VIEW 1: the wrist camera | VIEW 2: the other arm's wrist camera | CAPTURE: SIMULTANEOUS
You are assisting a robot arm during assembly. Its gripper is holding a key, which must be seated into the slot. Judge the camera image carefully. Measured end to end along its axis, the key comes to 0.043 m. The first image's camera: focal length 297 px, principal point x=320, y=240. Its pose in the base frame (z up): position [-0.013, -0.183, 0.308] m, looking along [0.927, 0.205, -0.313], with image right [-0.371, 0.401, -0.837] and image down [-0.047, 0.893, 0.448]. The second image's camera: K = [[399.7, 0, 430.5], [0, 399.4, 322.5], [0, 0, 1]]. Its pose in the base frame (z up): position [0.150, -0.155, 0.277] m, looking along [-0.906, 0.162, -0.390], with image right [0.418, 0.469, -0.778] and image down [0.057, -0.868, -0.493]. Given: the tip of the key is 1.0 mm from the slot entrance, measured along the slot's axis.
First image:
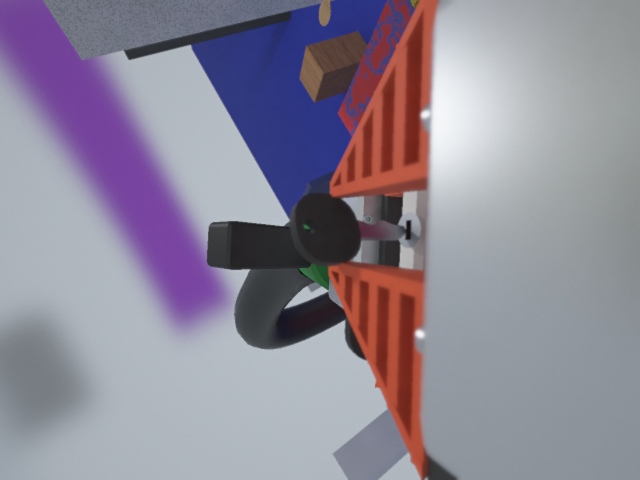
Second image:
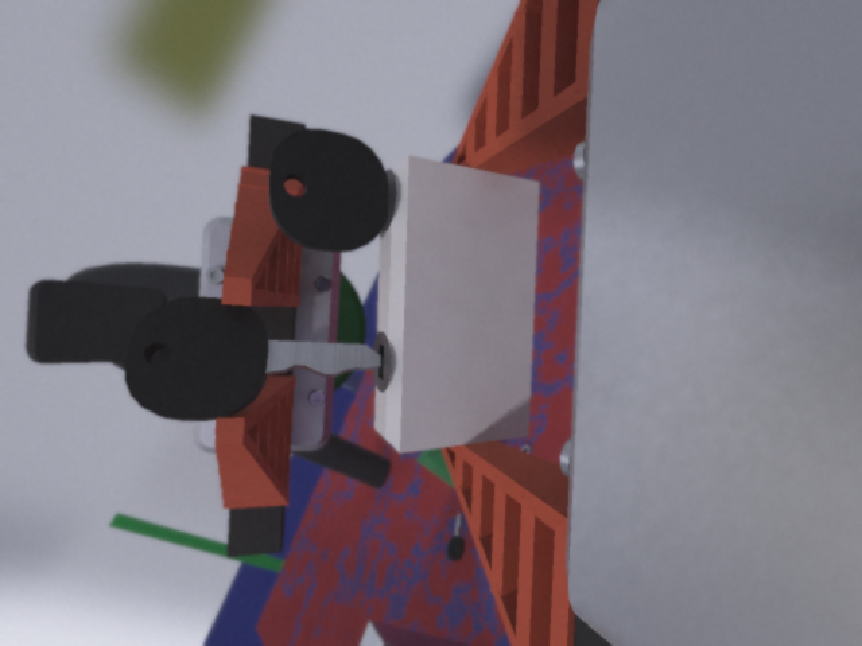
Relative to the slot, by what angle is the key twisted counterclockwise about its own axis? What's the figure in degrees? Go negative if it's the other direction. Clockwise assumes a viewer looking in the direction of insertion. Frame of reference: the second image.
22.5
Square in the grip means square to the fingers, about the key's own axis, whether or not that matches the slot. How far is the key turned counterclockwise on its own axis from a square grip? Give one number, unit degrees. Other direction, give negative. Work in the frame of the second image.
22.5
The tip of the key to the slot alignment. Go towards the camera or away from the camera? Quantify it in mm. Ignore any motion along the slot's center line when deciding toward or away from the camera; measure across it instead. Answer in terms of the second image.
2 mm away
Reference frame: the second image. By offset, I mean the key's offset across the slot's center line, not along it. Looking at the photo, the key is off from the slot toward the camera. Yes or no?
Yes
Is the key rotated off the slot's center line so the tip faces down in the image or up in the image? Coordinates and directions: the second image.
down
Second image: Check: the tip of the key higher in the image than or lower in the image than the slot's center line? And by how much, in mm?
0 mm
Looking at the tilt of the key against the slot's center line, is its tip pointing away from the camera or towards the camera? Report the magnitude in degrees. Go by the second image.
9.1° towards
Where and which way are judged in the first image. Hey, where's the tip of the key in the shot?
x=402, y=230
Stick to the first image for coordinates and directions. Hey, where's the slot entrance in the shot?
x=408, y=230
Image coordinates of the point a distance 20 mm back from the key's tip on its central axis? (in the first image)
x=357, y=229
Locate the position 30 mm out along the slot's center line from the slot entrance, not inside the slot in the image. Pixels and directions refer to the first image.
x=329, y=225
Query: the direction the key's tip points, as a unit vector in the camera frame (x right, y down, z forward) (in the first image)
[0.85, 0.00, 0.52]
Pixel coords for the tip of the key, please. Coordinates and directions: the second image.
x=379, y=362
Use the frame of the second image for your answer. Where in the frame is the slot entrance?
x=381, y=361
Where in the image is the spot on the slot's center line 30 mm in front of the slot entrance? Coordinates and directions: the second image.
x=215, y=366
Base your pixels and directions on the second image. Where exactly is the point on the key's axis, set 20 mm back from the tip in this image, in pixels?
x=272, y=359
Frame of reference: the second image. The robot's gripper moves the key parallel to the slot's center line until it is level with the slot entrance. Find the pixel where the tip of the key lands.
x=384, y=362
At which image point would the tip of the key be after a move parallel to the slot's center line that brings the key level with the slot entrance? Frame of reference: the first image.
x=404, y=230
